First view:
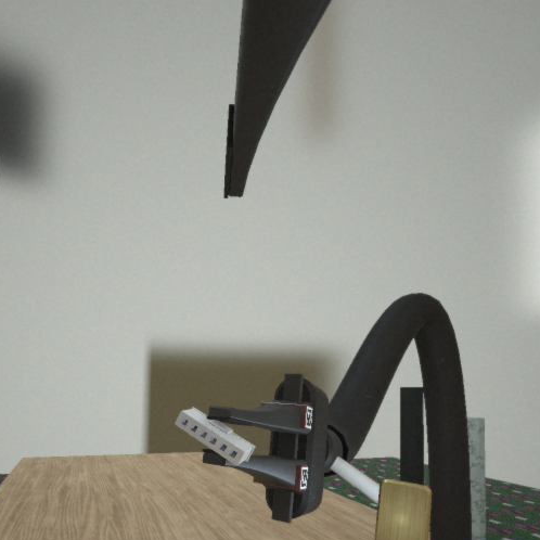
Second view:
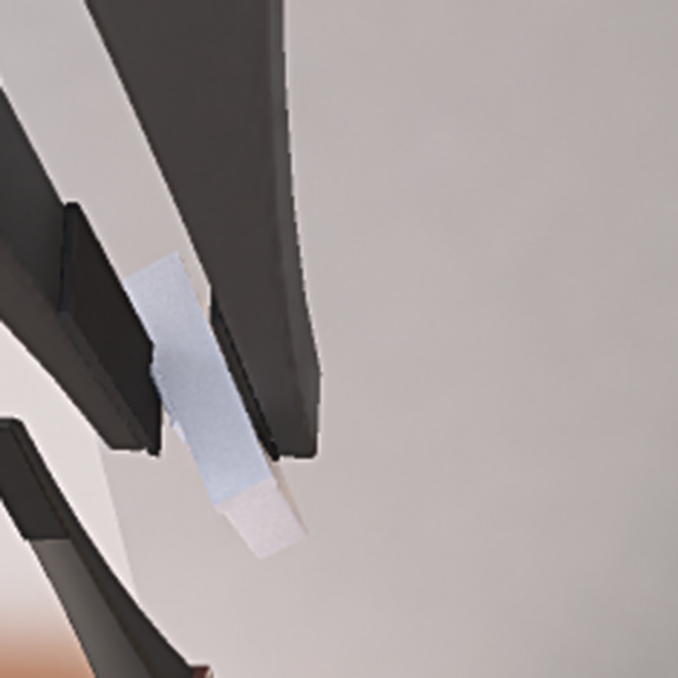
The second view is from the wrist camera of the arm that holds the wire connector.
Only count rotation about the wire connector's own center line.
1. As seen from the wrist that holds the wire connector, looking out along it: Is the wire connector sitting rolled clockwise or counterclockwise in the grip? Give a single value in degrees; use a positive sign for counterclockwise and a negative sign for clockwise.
+26
